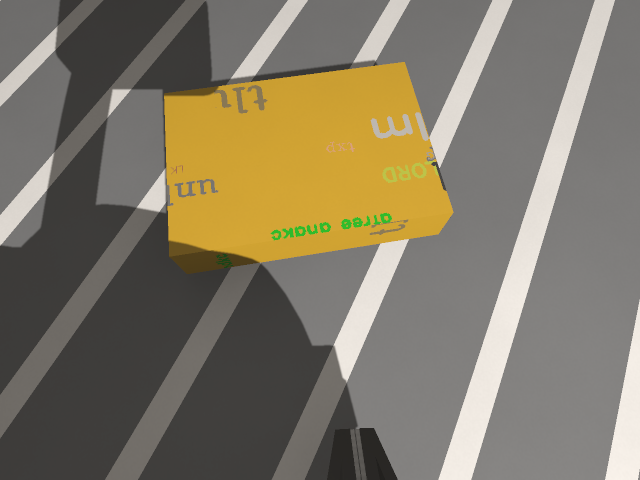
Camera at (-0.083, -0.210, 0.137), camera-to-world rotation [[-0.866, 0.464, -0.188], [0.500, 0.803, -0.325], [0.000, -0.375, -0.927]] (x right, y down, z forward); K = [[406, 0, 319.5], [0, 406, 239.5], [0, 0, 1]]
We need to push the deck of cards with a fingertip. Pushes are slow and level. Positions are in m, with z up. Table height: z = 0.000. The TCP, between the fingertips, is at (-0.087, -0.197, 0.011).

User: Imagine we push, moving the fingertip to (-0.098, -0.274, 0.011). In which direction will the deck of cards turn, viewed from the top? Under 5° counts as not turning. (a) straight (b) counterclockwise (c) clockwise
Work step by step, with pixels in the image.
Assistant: The push goes from (354, 442) to (265, 208).
In the image, it goes mostly up.
The center of mass is at (300, 163).
The push's line passes left of the center of mass.
Pushing up, left of the center of mass, turns it clockwise.
Answer: c
